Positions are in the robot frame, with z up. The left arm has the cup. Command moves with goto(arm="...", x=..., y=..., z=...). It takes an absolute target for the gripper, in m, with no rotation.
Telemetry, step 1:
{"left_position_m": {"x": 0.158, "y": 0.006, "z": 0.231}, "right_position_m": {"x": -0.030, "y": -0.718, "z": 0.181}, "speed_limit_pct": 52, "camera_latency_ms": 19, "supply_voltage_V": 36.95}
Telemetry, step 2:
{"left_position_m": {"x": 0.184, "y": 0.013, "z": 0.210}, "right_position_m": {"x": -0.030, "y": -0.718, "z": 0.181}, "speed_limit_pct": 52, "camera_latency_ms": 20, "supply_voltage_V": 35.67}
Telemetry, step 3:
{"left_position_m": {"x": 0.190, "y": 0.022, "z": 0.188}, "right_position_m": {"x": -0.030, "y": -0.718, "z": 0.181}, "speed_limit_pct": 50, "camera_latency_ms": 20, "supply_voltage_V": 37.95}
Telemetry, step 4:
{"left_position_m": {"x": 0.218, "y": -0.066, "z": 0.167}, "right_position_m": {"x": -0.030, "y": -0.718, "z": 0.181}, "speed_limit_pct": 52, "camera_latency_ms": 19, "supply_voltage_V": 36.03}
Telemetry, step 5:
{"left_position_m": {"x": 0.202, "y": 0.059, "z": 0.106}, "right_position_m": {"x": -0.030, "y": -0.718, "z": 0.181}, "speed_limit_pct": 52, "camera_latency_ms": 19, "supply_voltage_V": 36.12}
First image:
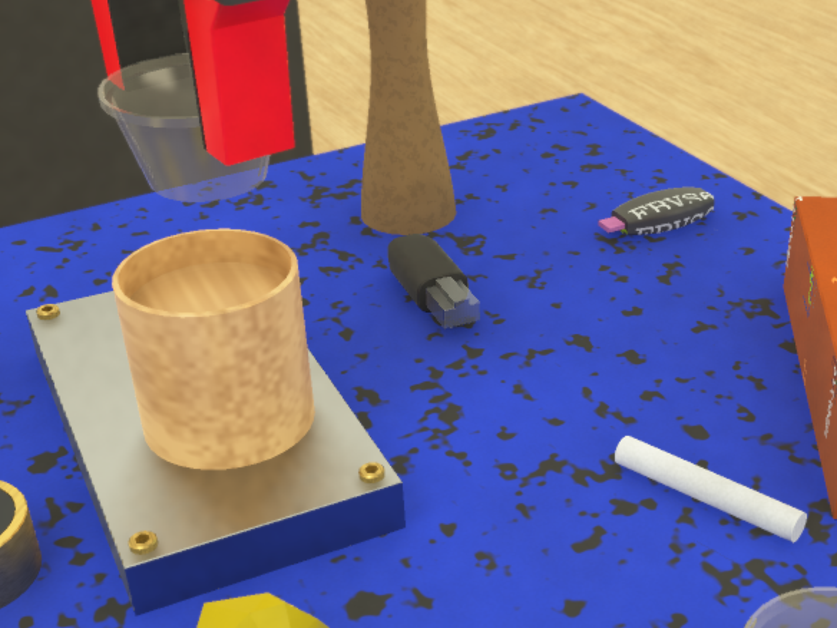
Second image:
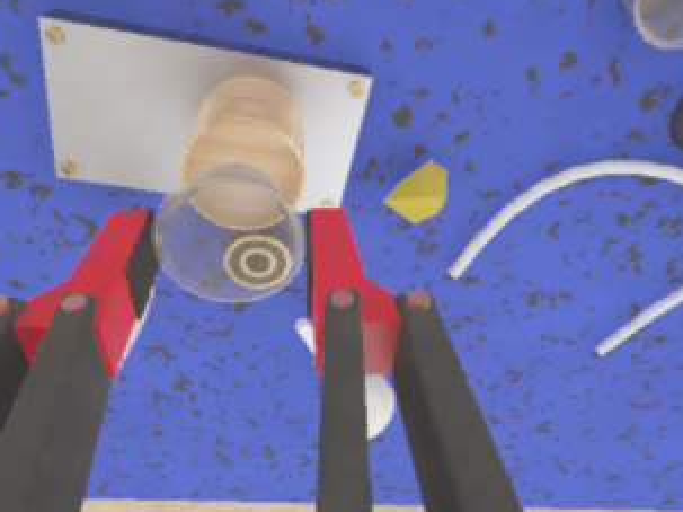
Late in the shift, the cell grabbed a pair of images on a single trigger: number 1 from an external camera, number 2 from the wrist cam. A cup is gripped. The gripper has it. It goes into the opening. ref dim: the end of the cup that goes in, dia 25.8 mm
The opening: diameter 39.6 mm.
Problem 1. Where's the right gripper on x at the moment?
-0.030

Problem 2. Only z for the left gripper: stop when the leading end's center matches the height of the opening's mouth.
goto(arm="left", x=0.202, y=0.059, z=0.084)

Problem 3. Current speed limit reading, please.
52%
